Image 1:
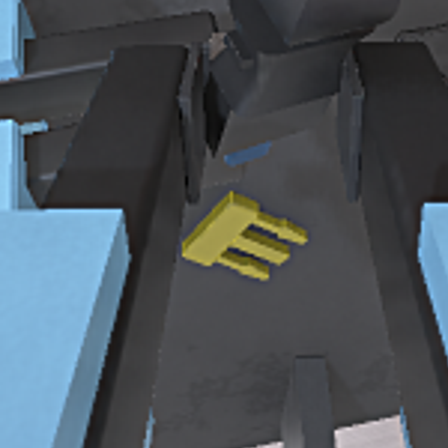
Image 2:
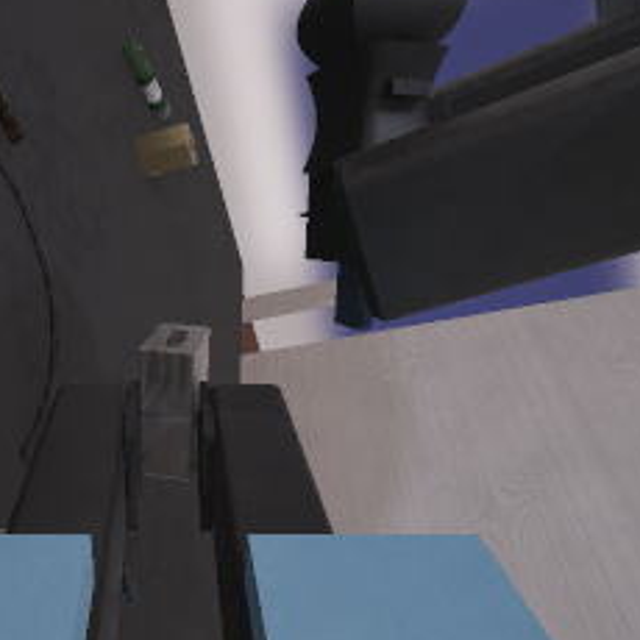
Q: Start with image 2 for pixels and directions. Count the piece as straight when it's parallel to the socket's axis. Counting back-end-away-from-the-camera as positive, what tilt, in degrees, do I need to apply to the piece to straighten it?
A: -8 degrees
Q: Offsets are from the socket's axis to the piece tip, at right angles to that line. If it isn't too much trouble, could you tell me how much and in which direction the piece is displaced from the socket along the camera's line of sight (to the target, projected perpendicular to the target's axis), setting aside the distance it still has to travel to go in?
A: 2 mm toward the camera
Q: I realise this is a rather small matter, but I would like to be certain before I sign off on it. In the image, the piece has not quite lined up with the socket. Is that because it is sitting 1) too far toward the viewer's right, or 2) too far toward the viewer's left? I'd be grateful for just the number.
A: 1
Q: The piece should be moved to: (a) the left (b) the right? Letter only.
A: a
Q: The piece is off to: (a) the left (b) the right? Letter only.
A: b
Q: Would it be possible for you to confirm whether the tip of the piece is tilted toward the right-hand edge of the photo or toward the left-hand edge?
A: It is tilted toward the right-hand edge.
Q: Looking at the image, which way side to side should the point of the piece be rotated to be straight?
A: Left
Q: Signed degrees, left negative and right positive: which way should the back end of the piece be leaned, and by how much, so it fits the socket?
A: +3°
